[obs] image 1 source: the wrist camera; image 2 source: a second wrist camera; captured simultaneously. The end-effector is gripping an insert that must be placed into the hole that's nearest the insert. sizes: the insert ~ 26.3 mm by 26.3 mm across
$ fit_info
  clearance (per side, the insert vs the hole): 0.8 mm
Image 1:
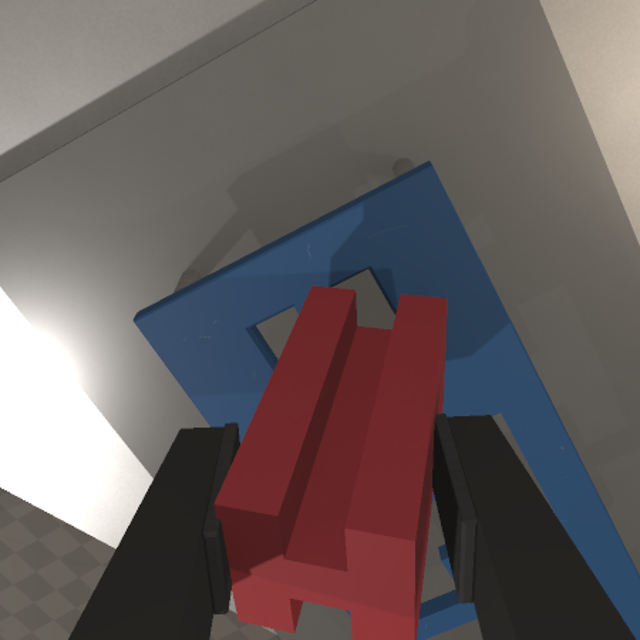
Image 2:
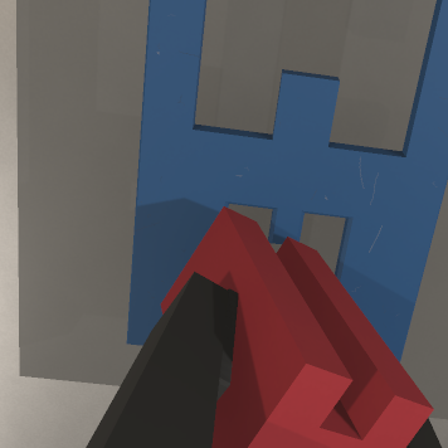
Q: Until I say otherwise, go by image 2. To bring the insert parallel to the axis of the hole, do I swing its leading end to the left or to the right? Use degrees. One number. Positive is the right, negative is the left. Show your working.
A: Leading end at [241, 276]
30 mm back along its center line: [282, 365]
If it were straight, that would be at [232, 369]
The difference has a component of 50.1 px to the right
At about 5.59 px/mm, that's 50.1 / 5.59 = 9.0 mm
Its back end leans asin(9.0 / 30) = 17° that way, so its leading end points to the left
Answer: +17

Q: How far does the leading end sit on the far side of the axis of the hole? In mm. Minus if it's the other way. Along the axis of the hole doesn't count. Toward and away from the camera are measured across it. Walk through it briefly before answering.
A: Image 2: leading end at [241, 276], hole at [280, 265]
Image 1: leading end at [379, 345], hole at [340, 352]
Let g be the gap along the axis, d the offset away from image 2's camera, and s the offset to the right in image 2
s ≈ -9.0 mm
In image 2 it looks 2.2 mm out along the axis: 0.52 g + 0.85 d + 0.05 s = 2.2
In image 1 it looks -0.8 mm out along the axis: 0.53 g - 0.73 d + 0.44 s = -0.8
Solving: g = 5.6 mm, d = -0.3 mm
Answer: -0.3

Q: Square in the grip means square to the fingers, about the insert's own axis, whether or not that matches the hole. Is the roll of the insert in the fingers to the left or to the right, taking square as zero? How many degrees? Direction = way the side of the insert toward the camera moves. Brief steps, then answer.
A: Across its leading end, its midline runs from [210, 322] to [272, 229]
Square in the fingers, that would run from [209, 322] to [273, 229]
So it's rolled about 1° to the left
Answer: 1 deg left

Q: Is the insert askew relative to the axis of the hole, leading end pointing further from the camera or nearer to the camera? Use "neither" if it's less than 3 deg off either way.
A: neither

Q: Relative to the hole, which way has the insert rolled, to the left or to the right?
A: right
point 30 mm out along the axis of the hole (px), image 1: [346, 448]
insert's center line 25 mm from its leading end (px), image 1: [354, 441]
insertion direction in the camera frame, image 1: [-0.02, -0.33, 0.94]
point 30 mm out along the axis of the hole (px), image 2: [282, 350]
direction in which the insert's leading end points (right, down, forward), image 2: [-0.31, -0.34, 0.89]
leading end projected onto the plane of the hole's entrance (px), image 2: [242, 263]
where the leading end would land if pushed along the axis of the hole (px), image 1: [376, 331]
